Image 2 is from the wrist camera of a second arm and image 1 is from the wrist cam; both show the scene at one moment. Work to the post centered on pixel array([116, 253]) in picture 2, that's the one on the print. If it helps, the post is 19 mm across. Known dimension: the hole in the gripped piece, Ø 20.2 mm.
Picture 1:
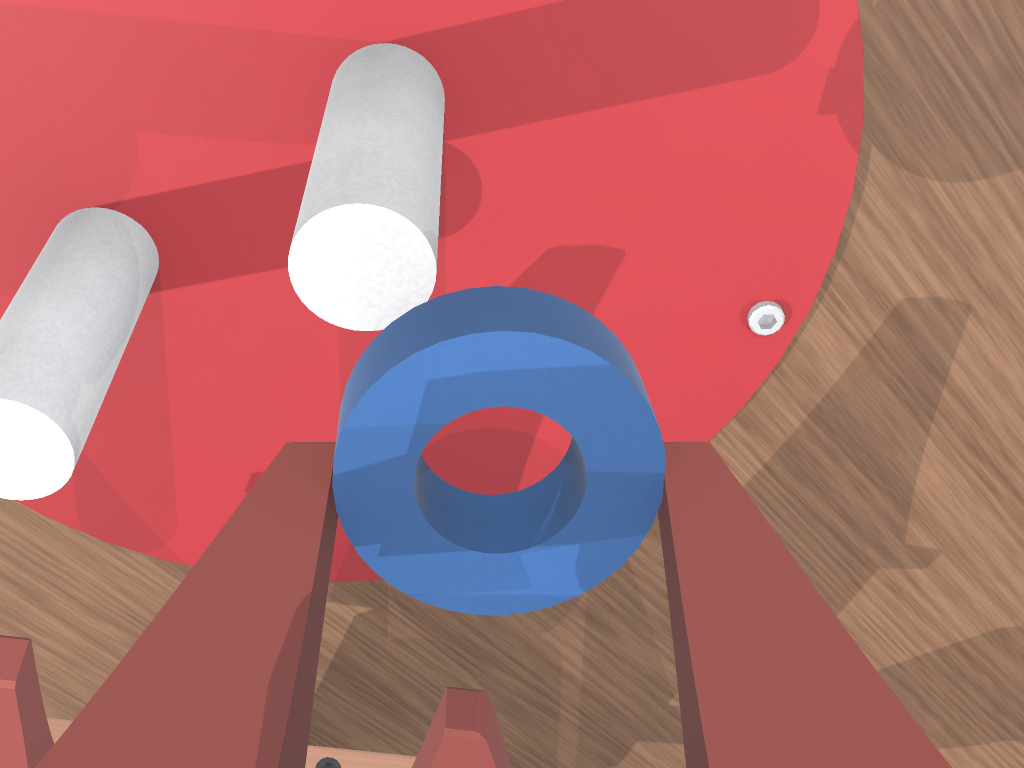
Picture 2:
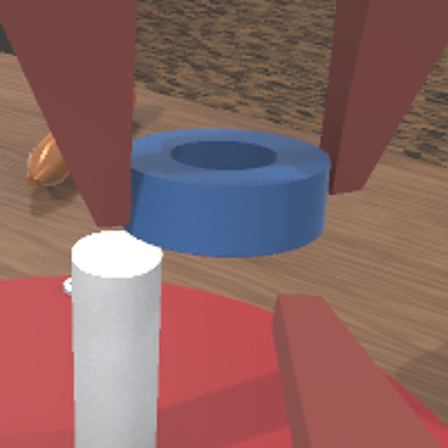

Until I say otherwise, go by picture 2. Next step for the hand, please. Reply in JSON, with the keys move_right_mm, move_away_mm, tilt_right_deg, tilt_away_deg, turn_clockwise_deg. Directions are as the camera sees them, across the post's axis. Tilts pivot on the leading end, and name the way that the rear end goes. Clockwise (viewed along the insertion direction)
{"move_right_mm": -20.4, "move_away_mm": 9.5, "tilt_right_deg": 0, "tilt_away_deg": -9, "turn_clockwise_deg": 0}
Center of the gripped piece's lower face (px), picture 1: [494, 427]
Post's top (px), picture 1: [362, 269]
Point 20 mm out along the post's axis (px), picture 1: [349, 359]
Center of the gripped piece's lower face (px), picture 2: [220, 220]
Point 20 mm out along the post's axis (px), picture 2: [117, 166]
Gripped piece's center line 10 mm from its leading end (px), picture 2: [222, 170]
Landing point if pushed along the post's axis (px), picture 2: [216, 281]
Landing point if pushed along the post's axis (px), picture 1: [492, 364]
